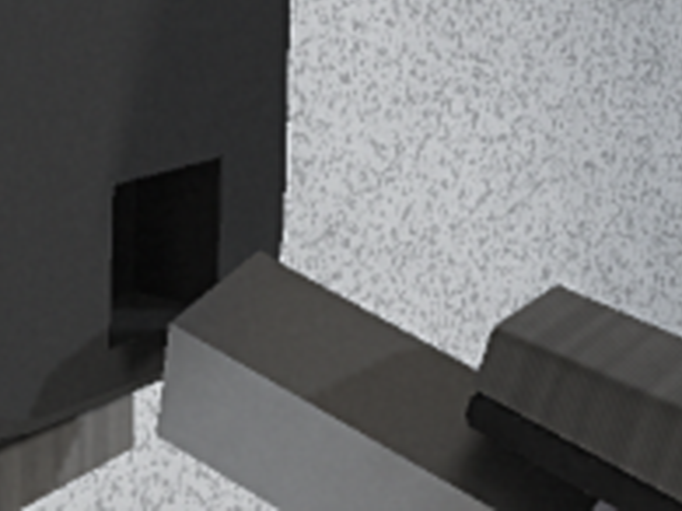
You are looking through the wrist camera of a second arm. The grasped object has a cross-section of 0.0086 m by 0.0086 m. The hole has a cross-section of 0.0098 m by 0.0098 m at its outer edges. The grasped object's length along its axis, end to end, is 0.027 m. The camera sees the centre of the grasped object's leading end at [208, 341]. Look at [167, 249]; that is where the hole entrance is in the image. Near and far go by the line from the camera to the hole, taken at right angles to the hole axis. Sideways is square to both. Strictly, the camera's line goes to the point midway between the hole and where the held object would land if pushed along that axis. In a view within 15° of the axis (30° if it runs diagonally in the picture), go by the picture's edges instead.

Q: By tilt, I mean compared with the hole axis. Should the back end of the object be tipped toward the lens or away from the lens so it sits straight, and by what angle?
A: Toward the lens, 13°
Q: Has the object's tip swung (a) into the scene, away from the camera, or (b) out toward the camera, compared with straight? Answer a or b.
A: b
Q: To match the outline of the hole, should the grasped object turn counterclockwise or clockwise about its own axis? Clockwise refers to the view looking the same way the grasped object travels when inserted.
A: clockwise
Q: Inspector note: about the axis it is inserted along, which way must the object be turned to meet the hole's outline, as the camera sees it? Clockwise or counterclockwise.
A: clockwise
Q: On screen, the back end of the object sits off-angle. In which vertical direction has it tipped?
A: Down
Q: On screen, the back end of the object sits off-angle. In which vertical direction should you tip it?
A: Up
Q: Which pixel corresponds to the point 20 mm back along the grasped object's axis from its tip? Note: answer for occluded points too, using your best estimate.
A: [482, 499]
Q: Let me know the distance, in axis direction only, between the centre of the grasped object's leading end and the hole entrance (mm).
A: 4 mm
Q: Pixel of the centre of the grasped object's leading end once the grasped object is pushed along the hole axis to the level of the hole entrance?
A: [157, 329]
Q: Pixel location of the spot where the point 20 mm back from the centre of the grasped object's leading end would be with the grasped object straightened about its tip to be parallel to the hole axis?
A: [479, 401]
